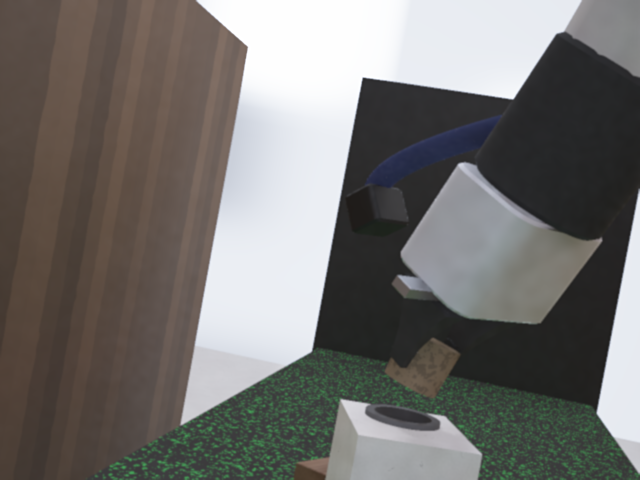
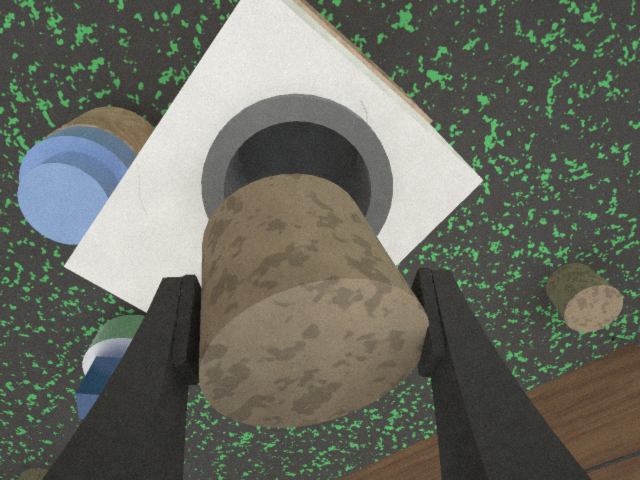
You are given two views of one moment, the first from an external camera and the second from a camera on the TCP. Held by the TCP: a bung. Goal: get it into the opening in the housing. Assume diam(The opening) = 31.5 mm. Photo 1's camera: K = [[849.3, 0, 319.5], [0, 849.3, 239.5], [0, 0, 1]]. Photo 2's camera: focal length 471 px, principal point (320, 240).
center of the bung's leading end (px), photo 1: (409, 384)
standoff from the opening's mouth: 17 mm
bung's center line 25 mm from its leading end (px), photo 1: (430, 342)
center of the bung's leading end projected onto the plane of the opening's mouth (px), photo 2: (287, 204)
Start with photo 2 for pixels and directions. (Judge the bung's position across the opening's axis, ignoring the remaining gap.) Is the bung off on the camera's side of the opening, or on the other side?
the other side
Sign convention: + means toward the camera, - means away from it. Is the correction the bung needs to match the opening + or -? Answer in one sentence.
The correction is +.
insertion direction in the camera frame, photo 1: [-0.18, 0.98, 0.02]
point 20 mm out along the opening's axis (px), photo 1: (409, 378)
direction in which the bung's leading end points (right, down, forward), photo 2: [-0.24, -0.63, 0.74]
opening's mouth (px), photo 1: (403, 414)
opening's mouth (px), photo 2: (298, 194)
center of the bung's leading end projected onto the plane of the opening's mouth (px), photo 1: (403, 416)
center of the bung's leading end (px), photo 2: (285, 243)
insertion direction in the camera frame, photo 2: [-0.04, -0.47, 0.88]
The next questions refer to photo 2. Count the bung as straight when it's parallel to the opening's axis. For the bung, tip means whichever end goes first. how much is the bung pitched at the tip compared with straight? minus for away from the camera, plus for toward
+11°
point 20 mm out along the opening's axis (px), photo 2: (297, 238)
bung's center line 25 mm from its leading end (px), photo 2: (316, 352)
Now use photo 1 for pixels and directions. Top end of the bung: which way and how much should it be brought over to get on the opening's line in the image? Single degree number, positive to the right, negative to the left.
-17°
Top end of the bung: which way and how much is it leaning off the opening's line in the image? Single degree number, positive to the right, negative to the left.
17°
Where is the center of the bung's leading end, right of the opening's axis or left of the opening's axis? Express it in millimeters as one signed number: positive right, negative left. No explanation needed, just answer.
0
